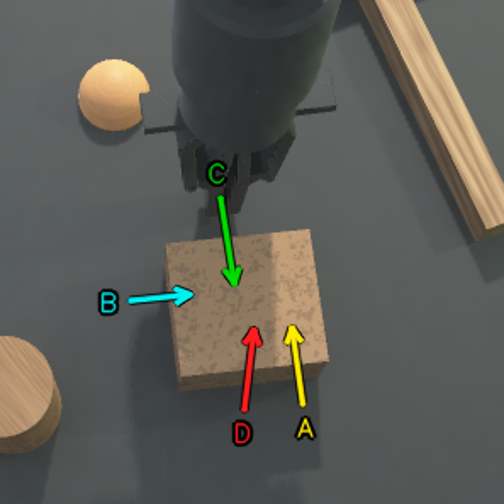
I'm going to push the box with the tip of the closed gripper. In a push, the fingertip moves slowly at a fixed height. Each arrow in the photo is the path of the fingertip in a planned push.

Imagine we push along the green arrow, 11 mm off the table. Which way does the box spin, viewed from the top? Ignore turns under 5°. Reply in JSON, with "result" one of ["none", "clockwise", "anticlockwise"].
{"result": "none"}
